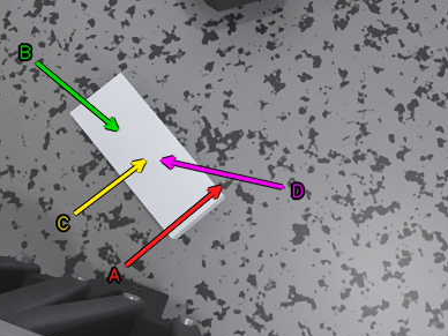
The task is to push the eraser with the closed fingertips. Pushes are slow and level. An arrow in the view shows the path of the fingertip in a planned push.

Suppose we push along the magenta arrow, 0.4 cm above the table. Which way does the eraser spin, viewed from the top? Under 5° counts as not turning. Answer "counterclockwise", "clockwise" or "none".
clockwise
